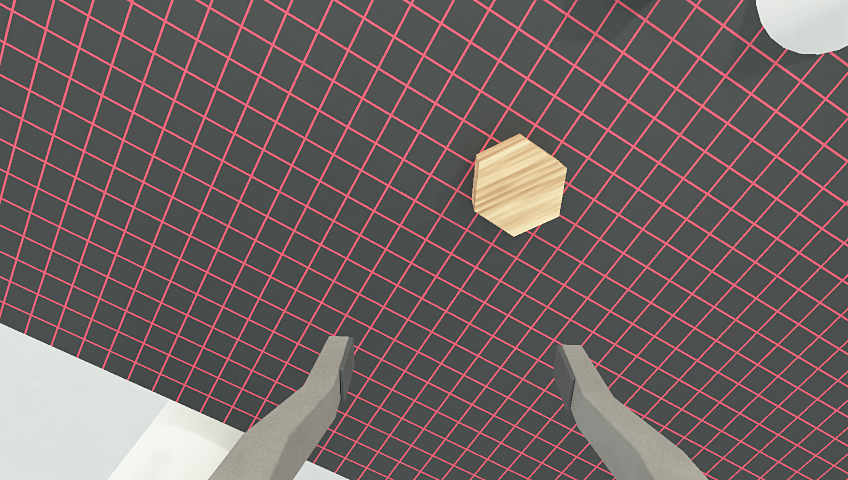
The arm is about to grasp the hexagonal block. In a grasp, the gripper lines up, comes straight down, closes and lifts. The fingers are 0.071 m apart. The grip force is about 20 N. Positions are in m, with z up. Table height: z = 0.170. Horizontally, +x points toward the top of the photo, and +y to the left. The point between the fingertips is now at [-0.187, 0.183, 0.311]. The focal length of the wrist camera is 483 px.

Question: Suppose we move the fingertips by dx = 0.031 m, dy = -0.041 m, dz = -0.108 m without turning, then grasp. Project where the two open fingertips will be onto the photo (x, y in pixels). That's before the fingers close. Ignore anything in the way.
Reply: [458, 189] and [590, 194]

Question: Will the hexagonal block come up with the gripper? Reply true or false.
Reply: false
